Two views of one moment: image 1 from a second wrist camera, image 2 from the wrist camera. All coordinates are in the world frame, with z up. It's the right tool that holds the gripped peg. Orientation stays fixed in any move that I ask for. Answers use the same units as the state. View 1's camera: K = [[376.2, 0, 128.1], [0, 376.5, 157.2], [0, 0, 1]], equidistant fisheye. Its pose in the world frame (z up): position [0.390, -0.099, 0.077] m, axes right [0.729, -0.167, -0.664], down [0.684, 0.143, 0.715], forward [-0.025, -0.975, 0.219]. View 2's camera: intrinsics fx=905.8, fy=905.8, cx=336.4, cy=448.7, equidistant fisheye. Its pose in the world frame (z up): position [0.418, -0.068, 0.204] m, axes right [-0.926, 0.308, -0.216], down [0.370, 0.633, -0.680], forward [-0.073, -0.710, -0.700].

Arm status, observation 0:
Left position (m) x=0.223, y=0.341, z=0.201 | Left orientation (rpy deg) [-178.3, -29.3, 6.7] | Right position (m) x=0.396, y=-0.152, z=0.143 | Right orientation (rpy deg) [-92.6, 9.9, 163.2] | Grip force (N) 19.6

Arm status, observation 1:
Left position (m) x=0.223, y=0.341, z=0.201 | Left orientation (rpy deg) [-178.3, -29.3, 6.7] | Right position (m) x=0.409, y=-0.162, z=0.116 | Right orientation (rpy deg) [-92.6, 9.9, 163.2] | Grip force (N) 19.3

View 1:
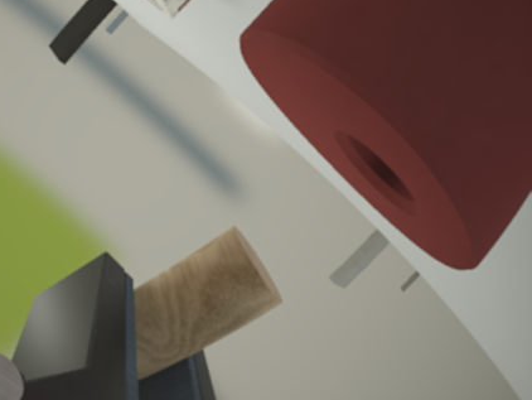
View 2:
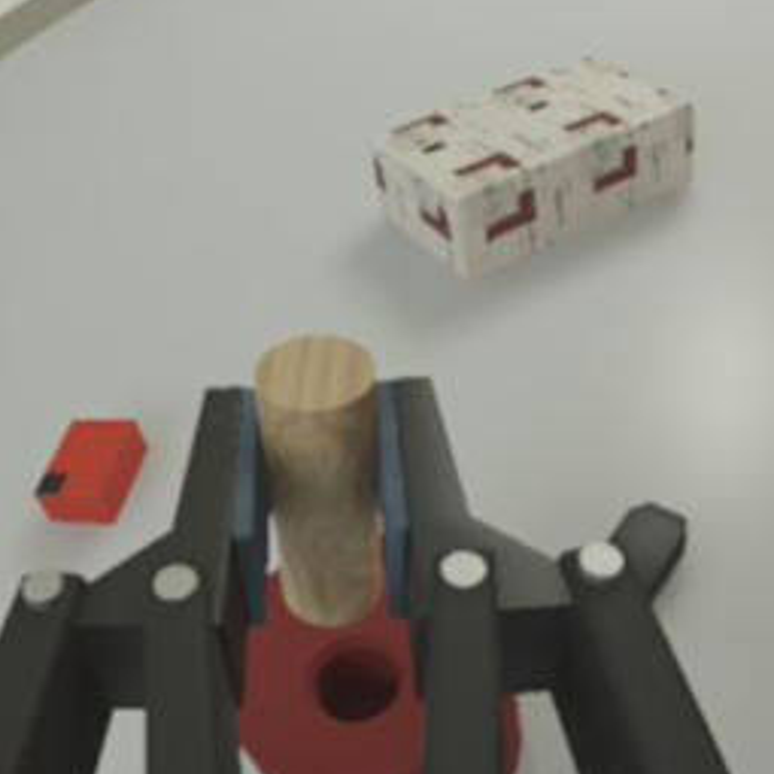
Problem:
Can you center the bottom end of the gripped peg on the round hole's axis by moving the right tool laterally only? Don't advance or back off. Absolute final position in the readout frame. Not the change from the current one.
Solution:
x=0.411, y=-0.159, z=0.116
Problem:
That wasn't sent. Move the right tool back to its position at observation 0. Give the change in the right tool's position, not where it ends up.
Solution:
x=-0.013, y=0.010, z=0.027
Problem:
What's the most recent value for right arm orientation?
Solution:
[-92.6, 9.9, 163.2]
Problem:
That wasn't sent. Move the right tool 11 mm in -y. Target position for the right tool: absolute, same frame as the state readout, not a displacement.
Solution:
x=0.409, y=-0.173, z=0.116
